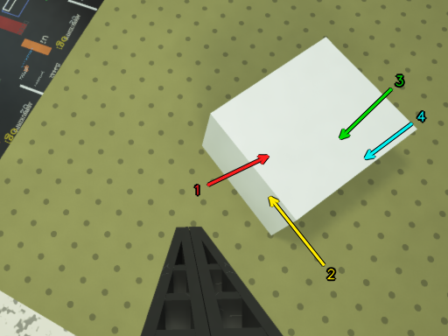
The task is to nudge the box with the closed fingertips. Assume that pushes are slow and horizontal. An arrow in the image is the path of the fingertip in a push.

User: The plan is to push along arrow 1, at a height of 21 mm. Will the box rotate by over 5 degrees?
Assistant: No.
